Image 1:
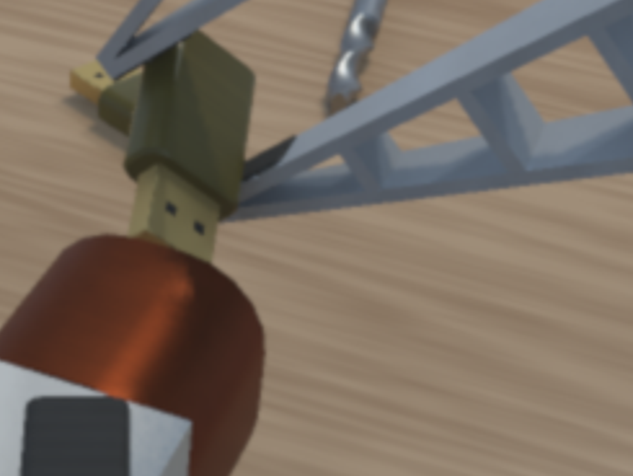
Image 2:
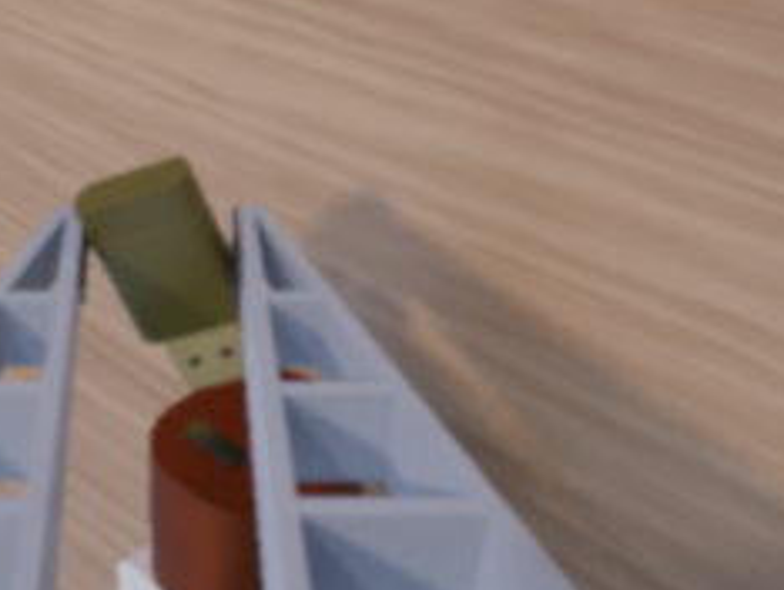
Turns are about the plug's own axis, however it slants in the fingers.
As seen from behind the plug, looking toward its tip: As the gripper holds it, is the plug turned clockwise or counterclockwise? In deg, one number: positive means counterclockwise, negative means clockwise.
-3

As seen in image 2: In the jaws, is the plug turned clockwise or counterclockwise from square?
Clockwise
